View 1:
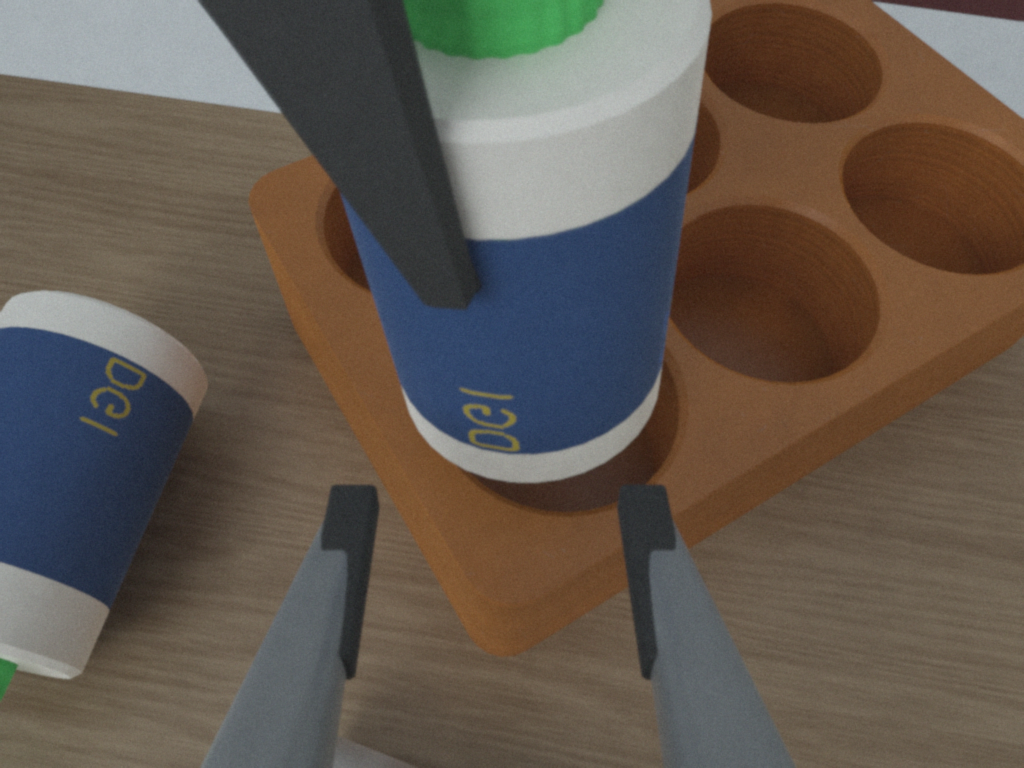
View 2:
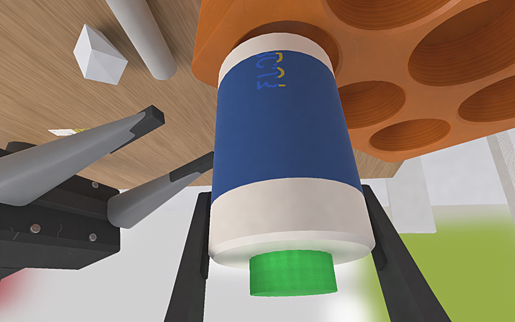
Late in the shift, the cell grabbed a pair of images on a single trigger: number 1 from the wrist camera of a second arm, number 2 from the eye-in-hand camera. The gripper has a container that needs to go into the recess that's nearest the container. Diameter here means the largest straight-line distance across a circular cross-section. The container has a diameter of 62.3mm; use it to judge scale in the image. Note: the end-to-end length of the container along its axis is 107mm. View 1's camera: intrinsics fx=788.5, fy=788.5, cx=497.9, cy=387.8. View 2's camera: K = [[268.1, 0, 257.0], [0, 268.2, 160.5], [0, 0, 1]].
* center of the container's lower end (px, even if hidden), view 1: (530, 375)
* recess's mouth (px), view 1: (560, 395)
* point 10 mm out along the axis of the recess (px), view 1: (563, 376)
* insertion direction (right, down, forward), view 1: [-0.02, 0.49, 0.87]
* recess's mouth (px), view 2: (284, 68)
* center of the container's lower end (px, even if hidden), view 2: (274, 81)
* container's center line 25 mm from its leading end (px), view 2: (277, 116)
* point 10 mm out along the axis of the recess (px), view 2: (284, 82)
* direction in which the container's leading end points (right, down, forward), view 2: [-0.03, -0.86, 0.50]
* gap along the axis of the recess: 15 mm
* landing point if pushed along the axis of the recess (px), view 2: (274, 60)
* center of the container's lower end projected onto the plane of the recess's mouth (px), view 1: (527, 404)

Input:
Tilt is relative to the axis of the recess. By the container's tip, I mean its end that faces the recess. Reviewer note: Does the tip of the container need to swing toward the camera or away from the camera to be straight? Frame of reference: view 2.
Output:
The tip needs to swing 8° toward the camera.

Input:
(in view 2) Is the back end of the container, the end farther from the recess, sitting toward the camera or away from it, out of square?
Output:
Toward the camera

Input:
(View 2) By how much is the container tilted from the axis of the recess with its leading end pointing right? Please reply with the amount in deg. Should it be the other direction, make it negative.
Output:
-4

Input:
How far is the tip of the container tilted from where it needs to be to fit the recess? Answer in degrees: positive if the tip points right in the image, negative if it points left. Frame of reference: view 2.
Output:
-4°

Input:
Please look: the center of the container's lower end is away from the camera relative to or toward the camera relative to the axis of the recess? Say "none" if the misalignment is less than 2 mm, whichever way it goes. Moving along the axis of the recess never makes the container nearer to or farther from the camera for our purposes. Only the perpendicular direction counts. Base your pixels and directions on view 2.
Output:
toward

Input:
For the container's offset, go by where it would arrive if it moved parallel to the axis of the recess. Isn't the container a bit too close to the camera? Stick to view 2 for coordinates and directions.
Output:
Yes
